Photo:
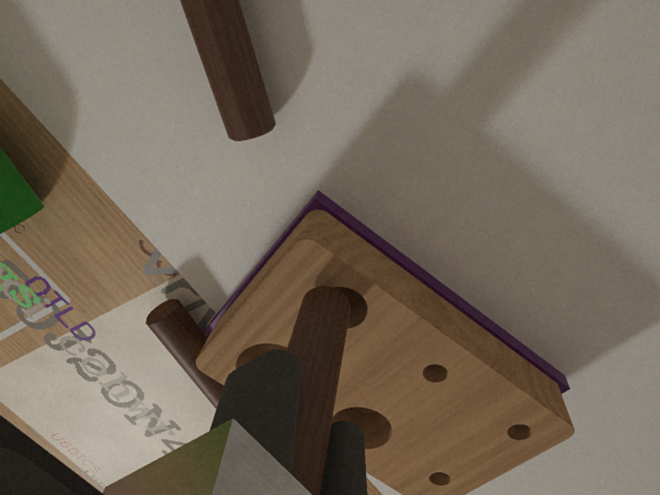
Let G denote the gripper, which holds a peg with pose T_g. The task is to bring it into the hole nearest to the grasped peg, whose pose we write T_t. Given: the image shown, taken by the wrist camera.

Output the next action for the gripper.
Shift the peg 4.9 mm right and 2.1 mm farther from the camera. Then push it straight in.
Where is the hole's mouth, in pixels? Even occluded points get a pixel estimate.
(341, 308)
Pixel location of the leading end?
(326, 304)
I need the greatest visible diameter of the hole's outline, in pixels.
53 px
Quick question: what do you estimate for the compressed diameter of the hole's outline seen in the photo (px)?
42 px
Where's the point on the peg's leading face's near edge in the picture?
(330, 287)
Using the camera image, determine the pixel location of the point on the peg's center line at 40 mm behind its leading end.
(302, 402)
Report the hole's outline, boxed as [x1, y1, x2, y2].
[315, 286, 367, 328]
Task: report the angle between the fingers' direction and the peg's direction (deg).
8°
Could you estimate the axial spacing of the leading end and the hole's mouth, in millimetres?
2.3 mm
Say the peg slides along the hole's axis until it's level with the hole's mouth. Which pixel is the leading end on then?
(327, 300)
